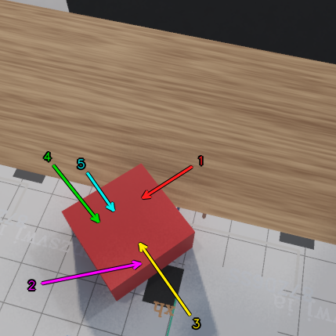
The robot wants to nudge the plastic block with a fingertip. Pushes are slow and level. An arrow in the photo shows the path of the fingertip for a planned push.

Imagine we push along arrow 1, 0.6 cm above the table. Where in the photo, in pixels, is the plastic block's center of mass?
(129, 230)

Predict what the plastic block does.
It slides, and turns counterclockwise by about 15° (seen from above).
